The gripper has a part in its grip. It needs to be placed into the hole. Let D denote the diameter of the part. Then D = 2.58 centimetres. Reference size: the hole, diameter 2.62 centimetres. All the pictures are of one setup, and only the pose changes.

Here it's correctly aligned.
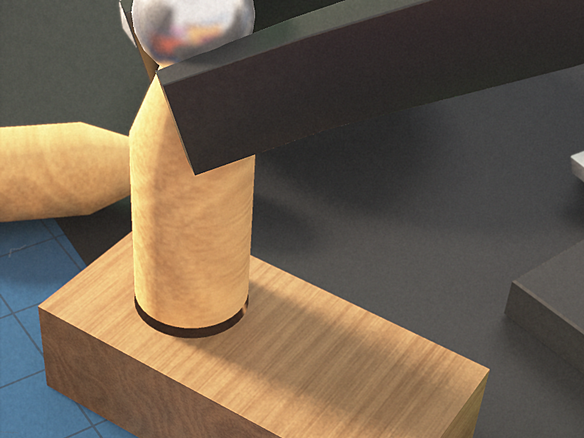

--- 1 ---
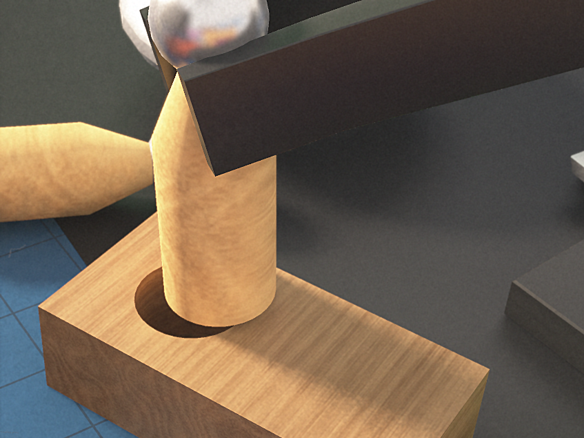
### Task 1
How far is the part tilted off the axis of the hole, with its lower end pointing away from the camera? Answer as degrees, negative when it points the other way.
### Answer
0
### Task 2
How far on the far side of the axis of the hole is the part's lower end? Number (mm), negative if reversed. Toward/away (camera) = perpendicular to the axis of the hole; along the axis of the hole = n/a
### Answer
2.3
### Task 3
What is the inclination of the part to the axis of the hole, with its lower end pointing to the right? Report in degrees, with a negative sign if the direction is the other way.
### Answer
3

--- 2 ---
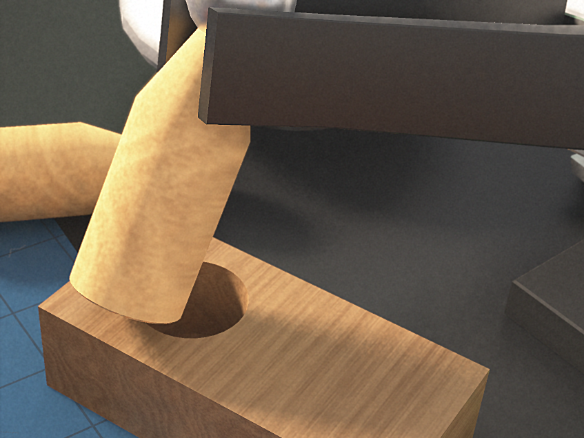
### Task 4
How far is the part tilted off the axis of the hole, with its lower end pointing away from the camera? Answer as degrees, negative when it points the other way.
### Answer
-24
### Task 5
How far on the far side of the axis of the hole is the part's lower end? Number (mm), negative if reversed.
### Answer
-6.4
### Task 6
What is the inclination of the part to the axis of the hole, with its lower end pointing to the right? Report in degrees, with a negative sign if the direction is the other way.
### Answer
-21

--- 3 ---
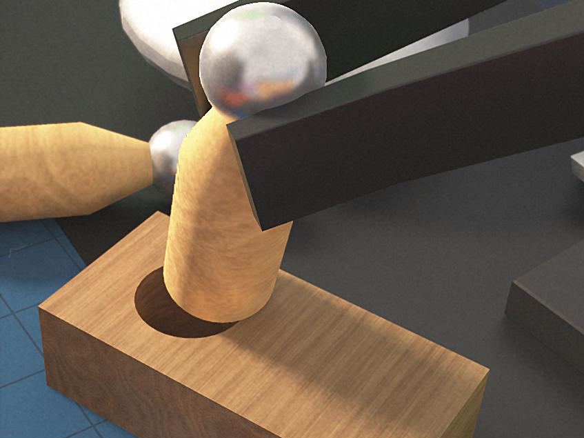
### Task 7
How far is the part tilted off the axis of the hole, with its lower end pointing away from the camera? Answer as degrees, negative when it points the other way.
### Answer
16
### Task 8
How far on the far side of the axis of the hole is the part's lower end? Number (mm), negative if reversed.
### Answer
3.9
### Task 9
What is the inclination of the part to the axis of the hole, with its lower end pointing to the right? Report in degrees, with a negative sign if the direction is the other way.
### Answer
-5

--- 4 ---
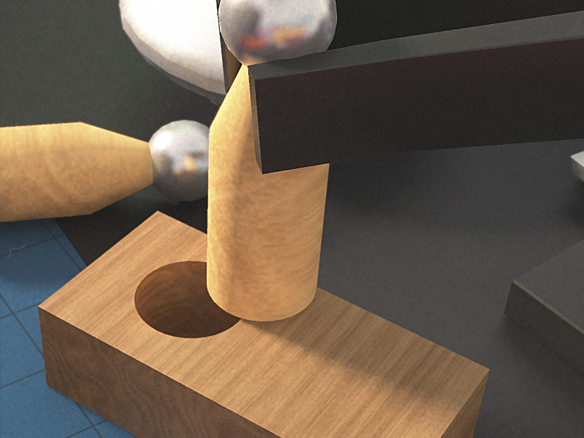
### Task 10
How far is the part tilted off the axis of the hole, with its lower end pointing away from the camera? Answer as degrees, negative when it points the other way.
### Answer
0
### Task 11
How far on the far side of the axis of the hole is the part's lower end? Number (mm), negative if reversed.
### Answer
5.2
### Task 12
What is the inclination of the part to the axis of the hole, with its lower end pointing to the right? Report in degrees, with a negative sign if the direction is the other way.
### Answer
0

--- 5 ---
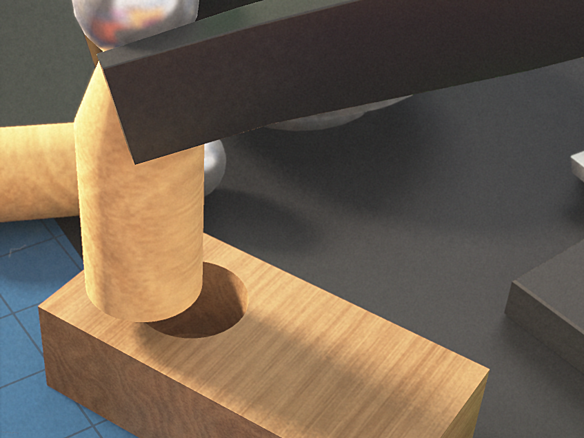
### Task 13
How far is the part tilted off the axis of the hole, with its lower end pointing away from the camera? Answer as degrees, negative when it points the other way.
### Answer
0
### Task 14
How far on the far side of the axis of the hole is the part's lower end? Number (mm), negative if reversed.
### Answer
-2.6
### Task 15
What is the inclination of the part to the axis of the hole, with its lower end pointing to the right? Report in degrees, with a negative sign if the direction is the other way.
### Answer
0

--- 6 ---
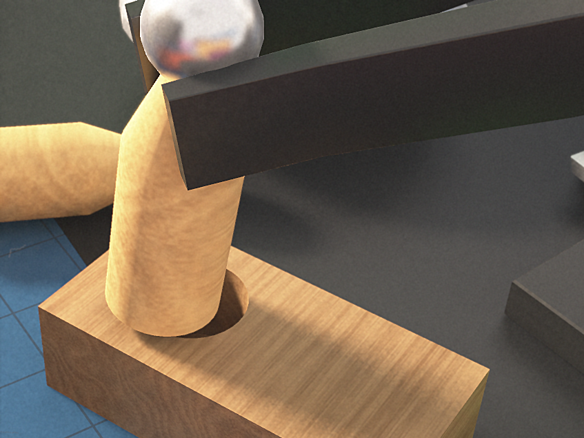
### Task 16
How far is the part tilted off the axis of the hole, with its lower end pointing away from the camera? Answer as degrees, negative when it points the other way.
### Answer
2
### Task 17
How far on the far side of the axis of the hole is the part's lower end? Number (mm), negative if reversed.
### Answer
-2.1
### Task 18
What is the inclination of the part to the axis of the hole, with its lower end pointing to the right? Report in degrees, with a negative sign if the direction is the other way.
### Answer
-7

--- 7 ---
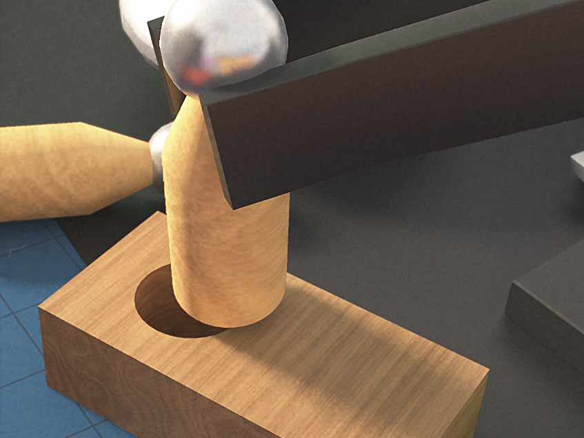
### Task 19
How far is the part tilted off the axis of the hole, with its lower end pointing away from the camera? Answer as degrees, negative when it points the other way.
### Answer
10
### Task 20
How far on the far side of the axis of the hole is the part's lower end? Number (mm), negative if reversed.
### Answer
0.3
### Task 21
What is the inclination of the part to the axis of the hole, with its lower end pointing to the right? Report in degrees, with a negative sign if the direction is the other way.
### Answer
2
